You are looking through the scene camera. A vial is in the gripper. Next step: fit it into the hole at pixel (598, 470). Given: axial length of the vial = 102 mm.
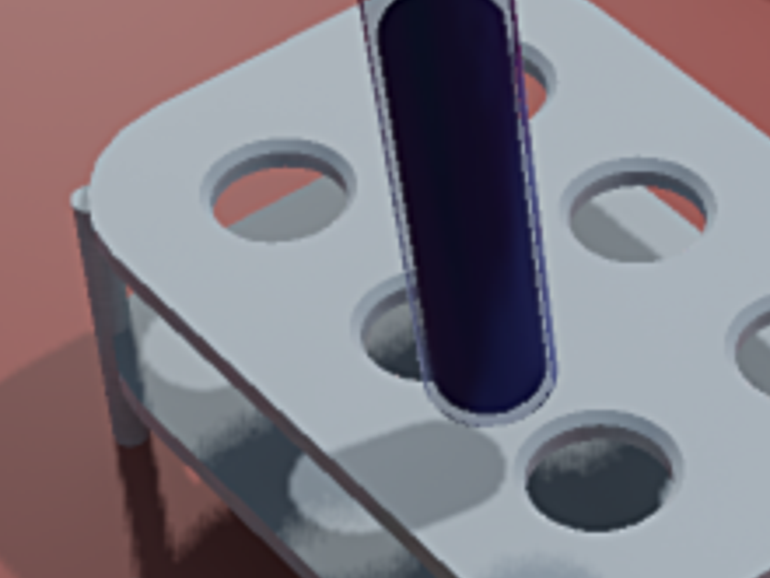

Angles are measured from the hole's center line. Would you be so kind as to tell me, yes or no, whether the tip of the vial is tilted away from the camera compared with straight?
Yes

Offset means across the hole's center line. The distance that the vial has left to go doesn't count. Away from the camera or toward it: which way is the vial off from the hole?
away

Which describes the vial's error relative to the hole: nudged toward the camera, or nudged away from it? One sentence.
It's nudged away from the camera.

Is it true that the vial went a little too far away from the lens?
Yes

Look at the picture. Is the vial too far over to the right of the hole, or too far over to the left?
left

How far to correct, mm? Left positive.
-12 mm

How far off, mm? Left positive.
12 mm

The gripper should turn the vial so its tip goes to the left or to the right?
So the tip goes to the left.
